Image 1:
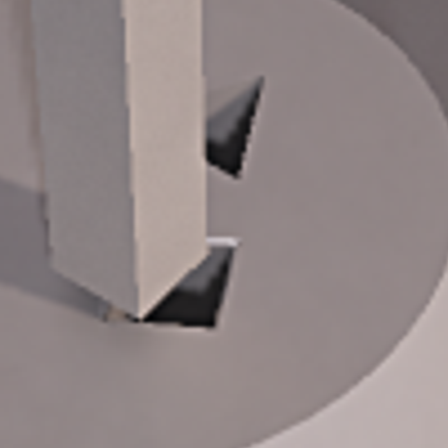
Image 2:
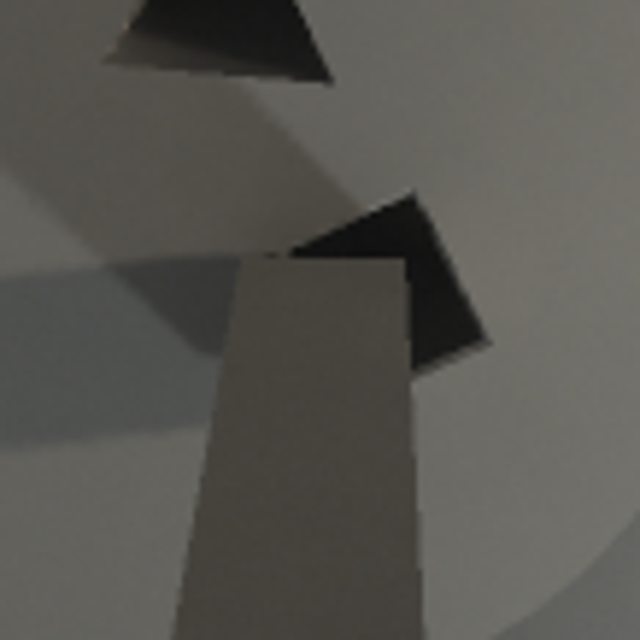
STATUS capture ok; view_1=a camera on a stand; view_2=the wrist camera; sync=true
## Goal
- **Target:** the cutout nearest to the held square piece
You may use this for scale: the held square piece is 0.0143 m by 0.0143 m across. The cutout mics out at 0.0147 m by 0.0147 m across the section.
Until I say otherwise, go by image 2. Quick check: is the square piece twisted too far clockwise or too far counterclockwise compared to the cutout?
clockwise
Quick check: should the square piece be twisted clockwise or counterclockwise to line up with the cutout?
counterclockwise
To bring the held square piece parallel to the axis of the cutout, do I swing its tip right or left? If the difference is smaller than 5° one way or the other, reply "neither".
neither
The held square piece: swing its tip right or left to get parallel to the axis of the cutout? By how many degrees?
right, 4°
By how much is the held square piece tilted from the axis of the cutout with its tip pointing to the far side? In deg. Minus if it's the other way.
3
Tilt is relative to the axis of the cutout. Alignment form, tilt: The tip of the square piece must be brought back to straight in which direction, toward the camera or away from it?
The tip must be brought back 3° toward the camera.
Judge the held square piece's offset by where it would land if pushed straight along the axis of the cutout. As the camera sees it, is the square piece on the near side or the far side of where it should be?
the far side
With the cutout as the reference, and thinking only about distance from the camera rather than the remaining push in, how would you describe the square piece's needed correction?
Closer to the camera
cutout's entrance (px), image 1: (168, 278)
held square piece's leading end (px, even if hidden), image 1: (130, 266)
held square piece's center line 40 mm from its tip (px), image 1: (118, 39)
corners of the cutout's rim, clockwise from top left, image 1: (125, 232), (234, 242), (213, 325), (102, 315)
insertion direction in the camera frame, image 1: [0.02, 0.54, 0.84]
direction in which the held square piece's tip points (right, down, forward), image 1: [-0.07, 0.53, 0.84]
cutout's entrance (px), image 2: (373, 304)
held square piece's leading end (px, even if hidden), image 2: (324, 334)
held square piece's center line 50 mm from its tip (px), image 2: (310, 582)
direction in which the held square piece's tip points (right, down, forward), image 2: [-0.02, -0.52, 0.85]
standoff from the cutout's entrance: 2 mm
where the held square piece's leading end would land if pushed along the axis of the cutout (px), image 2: (326, 327)
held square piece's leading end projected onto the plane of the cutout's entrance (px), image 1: (132, 276)
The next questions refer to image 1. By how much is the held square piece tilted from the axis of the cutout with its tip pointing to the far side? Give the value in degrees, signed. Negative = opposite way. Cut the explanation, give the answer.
1
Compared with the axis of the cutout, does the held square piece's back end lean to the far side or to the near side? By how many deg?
near side, 1°
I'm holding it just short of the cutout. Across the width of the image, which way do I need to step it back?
To the right.
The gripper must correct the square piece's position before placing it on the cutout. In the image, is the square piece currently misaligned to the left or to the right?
To the left
